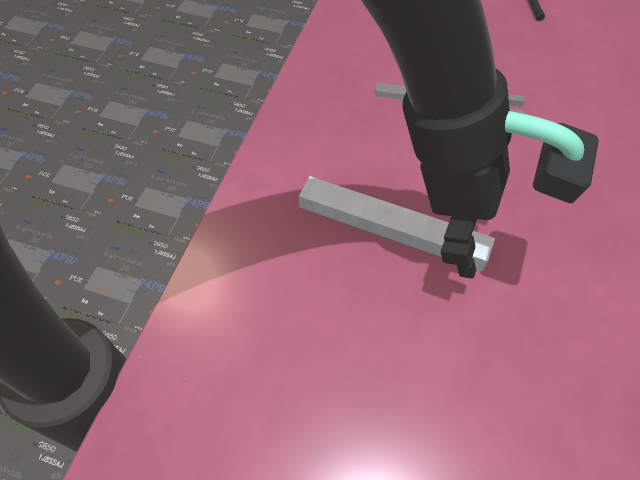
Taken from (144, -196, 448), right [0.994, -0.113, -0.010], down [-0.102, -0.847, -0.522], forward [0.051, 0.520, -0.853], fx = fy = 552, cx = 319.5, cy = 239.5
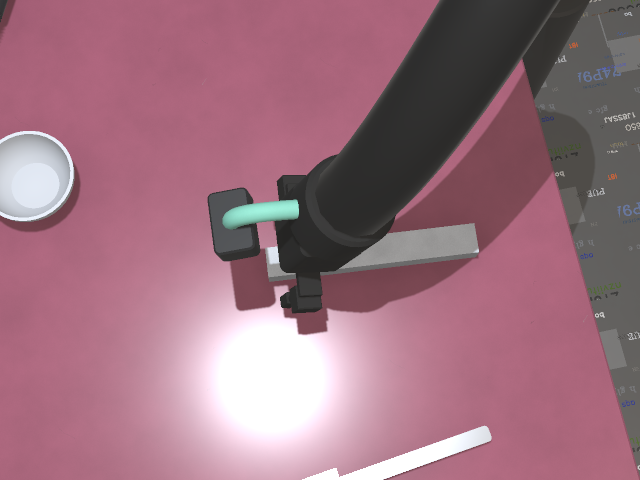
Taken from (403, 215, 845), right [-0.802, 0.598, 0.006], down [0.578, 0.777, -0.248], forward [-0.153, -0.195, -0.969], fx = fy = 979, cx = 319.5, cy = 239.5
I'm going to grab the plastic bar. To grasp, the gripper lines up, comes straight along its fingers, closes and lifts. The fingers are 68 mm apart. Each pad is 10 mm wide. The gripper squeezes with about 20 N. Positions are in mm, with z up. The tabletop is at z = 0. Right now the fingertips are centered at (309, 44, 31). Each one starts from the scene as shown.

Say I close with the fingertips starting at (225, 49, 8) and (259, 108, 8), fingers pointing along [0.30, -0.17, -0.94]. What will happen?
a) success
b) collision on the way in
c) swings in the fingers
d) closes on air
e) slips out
a

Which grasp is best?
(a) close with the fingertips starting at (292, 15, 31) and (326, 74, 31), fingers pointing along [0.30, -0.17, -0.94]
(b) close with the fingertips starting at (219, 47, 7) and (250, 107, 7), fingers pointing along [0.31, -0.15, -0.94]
(b)

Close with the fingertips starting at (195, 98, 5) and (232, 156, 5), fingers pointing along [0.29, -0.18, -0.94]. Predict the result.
A finger hits the plastic bar on the way in.

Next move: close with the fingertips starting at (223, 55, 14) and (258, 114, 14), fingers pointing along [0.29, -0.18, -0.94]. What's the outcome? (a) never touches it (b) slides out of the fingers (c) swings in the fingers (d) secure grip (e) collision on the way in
d

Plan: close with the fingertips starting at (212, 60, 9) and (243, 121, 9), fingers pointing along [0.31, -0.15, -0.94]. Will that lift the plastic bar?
Yes.

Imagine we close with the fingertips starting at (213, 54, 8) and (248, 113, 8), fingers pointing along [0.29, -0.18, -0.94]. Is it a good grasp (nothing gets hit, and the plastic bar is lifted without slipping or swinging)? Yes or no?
Yes

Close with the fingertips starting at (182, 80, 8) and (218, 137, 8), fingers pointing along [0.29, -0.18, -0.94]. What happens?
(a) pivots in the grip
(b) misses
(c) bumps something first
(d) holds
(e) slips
d
